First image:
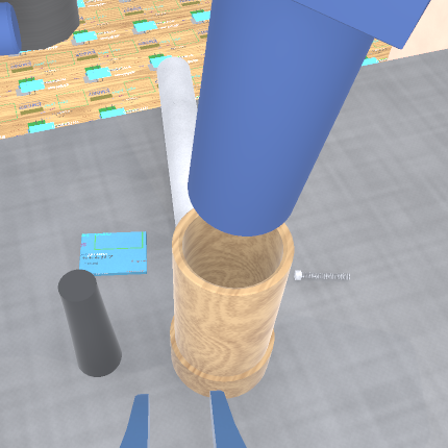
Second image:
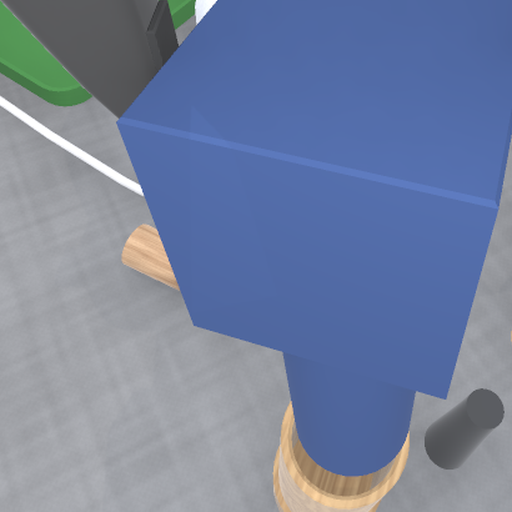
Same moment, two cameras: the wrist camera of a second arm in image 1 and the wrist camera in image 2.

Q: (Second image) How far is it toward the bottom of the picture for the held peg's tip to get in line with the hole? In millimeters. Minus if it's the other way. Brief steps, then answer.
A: Tip at (352, 417), hole at (345, 434)
Gap along the axis ≈ 22.5 mm
Pushed straight in, it lands at (344, 436)
Its miss has a component of 1.8 px toward the bottom of the picture
Scale that way ≈ 3.68 px/mm
Offset = 1.8 / 3.68 = 0.5 mm
Answer: -0.5
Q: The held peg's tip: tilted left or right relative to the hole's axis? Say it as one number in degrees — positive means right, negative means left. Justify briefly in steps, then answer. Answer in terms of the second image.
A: Tip at (352, 417)
50 mm back along its center line: (352, 324)
If it were straight, that would be at (379, 354)
The difference has a component of 25.8 px left
At about 4.92 px/mm, that's 25.8 / 4.92 = 5.2 mm
Its upper end leans asin(5.2 / 50) = 6° that way, so its tip points right
Answer: 6
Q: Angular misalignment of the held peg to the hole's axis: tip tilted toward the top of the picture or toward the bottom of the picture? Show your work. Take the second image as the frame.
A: Tip at (352, 417)
50 mm back along its center line: (352, 324)
If it were straight, that would be at (379, 354)
The difference has a component of 30.7 px toward the top of the picture
At about 4.88 px/mm, that's 30.7 / 4.88 = 6.3 mm
Its upper end leans asin(6.3 / 50) = 7° that way, so its tip points toward the bottom of the picture
Answer: Down
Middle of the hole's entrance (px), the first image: (232, 242)
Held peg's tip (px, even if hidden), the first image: (240, 192)
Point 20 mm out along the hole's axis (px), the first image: (238, 199)
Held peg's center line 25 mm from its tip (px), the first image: (258, 133)
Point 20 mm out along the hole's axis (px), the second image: (353, 417)
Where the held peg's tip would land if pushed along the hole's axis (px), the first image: (234, 241)
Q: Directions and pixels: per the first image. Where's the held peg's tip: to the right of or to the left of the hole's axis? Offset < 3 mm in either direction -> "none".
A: none
